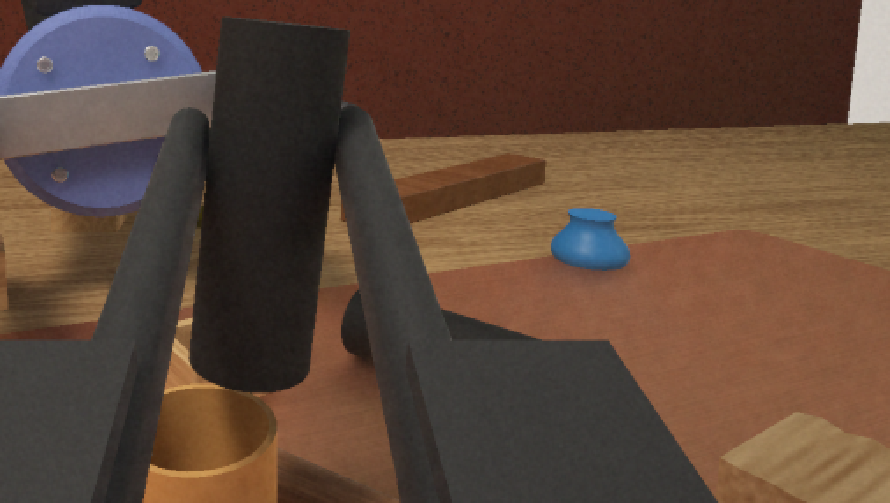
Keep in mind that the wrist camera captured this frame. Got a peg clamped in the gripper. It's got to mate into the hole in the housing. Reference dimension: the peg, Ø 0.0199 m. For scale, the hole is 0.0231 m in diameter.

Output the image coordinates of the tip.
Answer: (249, 360)

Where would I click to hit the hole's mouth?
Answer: (197, 425)

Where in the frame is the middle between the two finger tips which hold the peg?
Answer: (271, 138)

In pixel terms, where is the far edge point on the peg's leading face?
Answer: (247, 333)

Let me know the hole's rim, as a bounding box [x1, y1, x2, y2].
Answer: [124, 387, 269, 471]

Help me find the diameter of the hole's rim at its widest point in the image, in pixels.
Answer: 145 px

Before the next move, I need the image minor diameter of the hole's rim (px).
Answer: 83 px

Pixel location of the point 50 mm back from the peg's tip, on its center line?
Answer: (282, 56)

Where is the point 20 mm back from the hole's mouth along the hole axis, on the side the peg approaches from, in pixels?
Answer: (196, 307)

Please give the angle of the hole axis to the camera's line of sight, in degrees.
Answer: 58°

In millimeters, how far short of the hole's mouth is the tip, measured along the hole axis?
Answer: 9.2 mm

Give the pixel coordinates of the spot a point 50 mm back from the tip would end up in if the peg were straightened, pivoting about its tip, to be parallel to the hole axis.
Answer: (249, 55)

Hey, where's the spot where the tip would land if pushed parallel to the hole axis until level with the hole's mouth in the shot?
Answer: (249, 412)

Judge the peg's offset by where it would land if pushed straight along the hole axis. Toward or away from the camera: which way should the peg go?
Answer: Toward the camera

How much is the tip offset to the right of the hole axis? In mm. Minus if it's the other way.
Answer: 8.4

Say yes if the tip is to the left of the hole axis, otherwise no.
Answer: No

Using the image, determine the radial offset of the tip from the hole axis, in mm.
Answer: 9.0 mm
